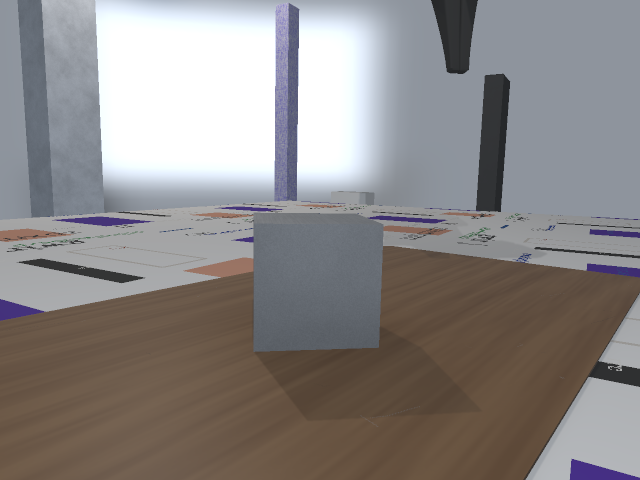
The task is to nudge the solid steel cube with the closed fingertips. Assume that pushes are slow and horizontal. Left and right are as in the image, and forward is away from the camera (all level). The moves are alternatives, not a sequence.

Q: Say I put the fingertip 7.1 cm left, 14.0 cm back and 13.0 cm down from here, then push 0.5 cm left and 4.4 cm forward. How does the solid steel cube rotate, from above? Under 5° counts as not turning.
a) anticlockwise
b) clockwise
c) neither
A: a

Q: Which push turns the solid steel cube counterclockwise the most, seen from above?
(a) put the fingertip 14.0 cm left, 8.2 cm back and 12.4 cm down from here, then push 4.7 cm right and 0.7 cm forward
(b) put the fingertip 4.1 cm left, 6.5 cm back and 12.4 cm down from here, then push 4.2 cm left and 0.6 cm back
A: (b)

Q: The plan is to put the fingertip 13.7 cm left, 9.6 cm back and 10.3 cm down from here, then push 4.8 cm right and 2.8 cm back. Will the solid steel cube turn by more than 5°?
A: Yes.

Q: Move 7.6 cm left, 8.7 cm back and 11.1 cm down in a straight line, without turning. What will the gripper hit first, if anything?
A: The solid steel cube

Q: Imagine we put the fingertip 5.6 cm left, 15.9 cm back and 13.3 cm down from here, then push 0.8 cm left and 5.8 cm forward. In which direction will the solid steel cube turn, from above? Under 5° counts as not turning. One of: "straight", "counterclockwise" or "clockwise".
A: counterclockwise

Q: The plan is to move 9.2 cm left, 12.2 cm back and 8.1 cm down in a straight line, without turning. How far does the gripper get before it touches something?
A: All the way
